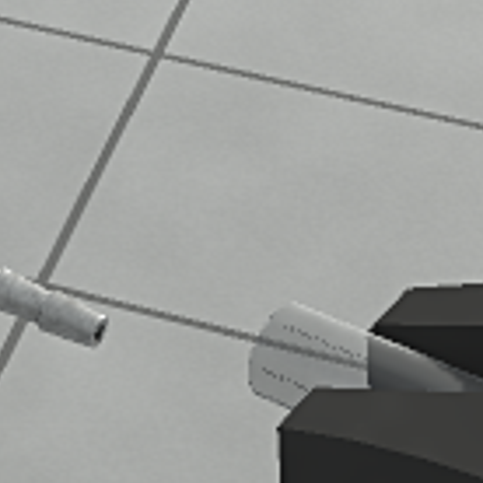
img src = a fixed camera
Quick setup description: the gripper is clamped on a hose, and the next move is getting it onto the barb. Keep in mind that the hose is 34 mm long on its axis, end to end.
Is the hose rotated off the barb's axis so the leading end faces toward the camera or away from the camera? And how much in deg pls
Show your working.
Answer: If it were straight, the hose would be seen about 75° from end-on
It's seen about 62° from end-on
Its tail end leans 75 - 62 = 13° toward the camera, so its leading end points away from the camera
So: away, 13°
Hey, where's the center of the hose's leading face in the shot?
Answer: [276, 349]
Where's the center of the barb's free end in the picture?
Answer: [99, 333]
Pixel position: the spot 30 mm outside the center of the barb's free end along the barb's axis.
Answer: [380, 458]
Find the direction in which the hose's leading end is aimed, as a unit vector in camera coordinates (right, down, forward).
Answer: [-0.69, -0.39, 0.61]
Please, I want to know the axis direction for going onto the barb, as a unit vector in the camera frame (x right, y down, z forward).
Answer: [-0.80, -0.42, 0.43]
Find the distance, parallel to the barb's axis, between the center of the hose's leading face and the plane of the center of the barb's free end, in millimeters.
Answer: 17.0 mm
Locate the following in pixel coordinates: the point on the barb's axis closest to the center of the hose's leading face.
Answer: [255, 402]
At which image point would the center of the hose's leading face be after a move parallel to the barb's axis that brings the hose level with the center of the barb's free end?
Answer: [118, 280]
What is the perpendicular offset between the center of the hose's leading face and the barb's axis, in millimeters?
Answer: 5.5 mm
